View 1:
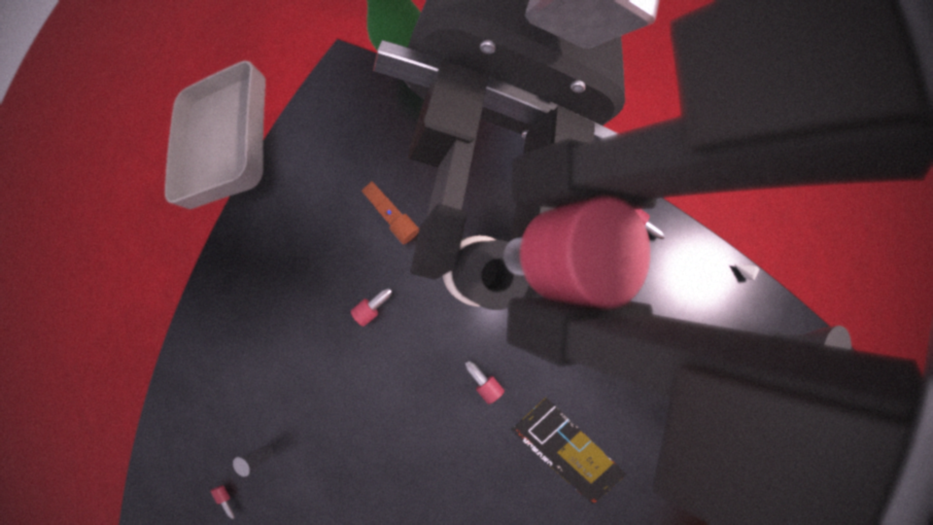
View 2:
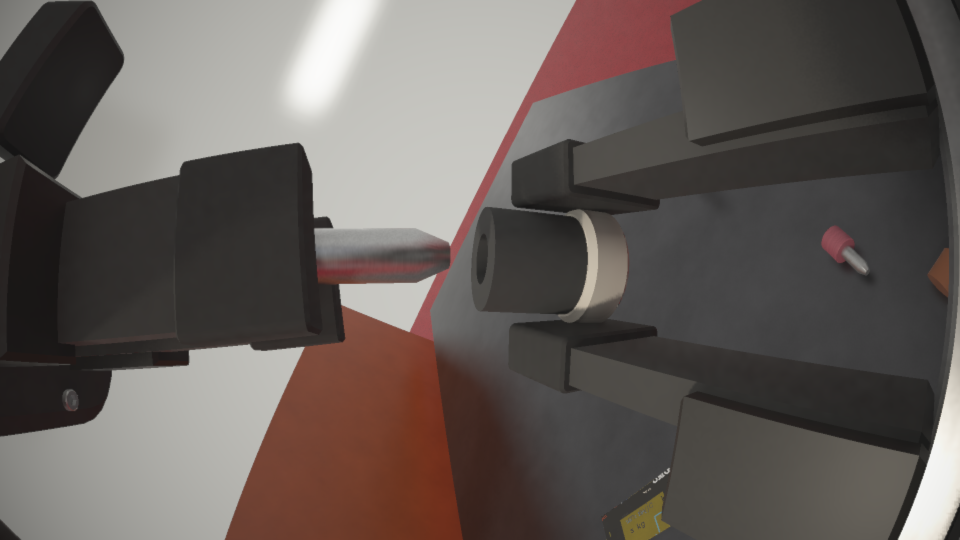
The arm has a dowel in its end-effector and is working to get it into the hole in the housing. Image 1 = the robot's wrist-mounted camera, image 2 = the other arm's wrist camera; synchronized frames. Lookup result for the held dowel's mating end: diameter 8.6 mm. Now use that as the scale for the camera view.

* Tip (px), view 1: [511, 257]
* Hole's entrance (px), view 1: [497, 275]
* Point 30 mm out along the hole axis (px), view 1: [546, 286]
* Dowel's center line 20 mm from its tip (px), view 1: [554, 254]
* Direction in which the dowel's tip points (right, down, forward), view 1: [-0.32, 0.01, 0.95]
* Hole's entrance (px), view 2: [481, 258]
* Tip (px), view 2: [447, 255]
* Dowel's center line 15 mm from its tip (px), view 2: [352, 256]
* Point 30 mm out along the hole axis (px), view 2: [309, 246]
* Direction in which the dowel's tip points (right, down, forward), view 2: [0.96, -0.01, 0.28]
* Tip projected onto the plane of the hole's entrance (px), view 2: [488, 258]
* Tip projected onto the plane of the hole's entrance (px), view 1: [502, 256]
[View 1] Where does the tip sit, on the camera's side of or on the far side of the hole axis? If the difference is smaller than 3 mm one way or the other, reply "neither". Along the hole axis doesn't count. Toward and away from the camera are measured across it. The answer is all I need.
neither
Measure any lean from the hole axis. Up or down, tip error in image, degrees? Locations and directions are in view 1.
Down 3°
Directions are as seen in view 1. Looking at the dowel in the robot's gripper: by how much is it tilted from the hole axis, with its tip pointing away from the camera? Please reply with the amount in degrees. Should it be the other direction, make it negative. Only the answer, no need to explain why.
-5
